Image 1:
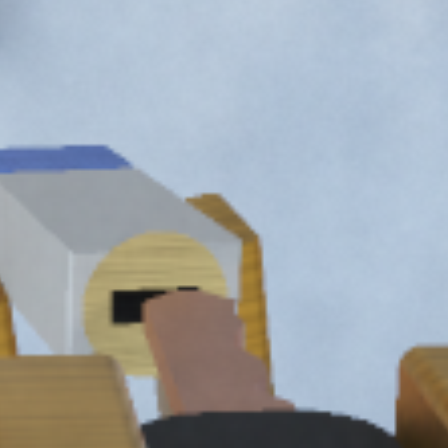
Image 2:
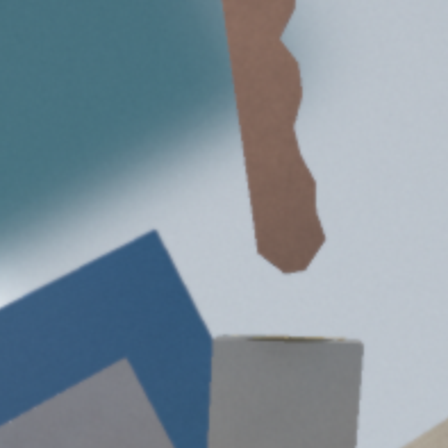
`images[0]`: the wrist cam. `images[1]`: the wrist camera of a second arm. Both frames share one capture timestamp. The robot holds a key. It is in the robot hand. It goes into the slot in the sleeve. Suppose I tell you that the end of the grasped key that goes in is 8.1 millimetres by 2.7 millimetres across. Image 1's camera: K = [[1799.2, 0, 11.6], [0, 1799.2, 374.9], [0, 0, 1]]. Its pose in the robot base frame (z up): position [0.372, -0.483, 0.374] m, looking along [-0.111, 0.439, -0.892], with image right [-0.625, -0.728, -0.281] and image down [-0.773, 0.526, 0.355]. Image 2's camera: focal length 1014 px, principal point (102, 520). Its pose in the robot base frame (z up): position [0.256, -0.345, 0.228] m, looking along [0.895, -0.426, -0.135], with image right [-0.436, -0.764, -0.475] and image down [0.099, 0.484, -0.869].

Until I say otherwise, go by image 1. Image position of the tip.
(186, 305)

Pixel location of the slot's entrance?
(155, 305)

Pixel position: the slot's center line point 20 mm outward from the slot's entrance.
(230, 373)

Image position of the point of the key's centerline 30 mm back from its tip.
(240, 425)

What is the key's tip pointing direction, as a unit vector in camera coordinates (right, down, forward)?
[-0.04, -0.33, 0.94]

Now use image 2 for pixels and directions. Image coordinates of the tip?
(295, 272)

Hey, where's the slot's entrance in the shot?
(288, 337)

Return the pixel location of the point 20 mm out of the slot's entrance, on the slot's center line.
(299, 157)

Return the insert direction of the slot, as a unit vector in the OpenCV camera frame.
[-0.03, 0.98, 0.20]

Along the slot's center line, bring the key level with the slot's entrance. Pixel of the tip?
(291, 337)

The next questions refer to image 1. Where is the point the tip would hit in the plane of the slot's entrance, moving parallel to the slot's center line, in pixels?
(159, 283)

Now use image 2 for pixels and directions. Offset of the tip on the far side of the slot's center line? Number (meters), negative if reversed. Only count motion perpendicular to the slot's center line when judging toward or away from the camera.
0.002

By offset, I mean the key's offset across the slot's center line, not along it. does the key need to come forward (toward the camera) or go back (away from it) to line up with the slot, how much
forward, 2 mm

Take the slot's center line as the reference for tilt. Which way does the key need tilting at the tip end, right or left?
Left

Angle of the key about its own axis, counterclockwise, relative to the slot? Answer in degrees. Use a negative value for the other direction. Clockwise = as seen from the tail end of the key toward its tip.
2
